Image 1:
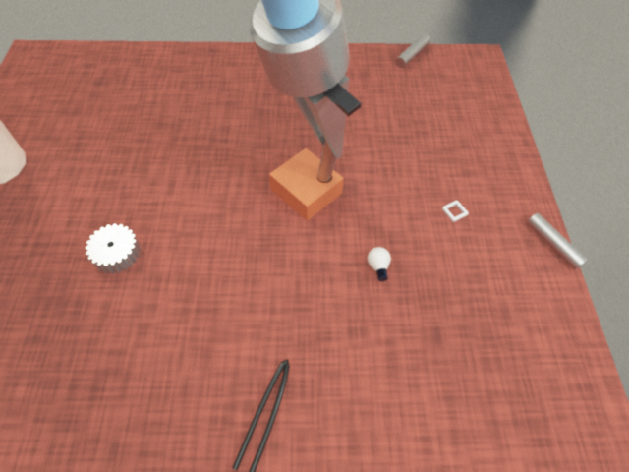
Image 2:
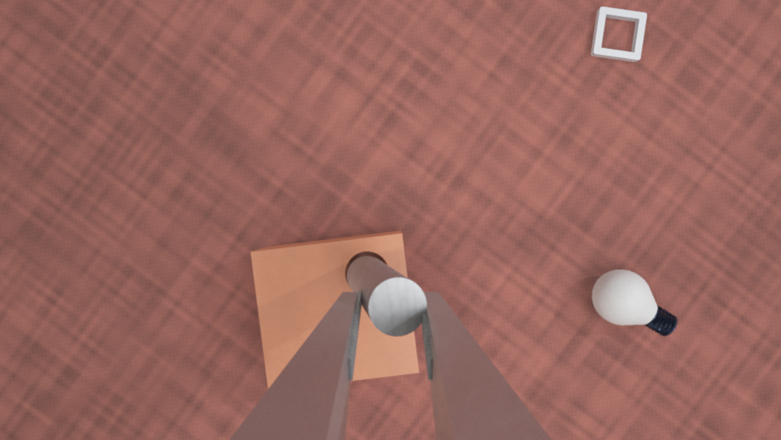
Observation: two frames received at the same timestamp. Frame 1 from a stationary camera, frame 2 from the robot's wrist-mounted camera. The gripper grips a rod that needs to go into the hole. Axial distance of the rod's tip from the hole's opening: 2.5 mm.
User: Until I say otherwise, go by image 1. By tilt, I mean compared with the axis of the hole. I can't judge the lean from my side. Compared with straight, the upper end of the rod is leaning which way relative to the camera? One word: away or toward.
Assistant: toward
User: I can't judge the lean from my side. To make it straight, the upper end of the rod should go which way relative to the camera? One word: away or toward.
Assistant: away
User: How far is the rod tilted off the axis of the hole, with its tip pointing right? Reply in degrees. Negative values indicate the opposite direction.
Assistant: -6
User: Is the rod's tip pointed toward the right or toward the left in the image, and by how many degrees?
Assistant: Toward the left, 6°
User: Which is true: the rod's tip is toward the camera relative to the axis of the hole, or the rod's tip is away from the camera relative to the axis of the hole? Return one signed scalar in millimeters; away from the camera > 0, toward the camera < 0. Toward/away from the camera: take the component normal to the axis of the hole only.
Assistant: -0.5
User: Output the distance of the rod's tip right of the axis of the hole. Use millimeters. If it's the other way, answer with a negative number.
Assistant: -0.7
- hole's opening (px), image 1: (324, 176)
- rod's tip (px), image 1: (324, 175)
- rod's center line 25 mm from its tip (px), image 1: (327, 164)
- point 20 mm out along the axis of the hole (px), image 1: (325, 166)
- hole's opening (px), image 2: (367, 273)
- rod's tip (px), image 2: (366, 275)
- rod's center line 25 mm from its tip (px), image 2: (374, 283)
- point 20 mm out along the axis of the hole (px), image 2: (365, 279)
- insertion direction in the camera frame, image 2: [0.00, -0.02, 1.00]
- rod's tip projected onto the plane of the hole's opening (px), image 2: (367, 275)
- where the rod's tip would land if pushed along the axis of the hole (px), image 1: (324, 177)
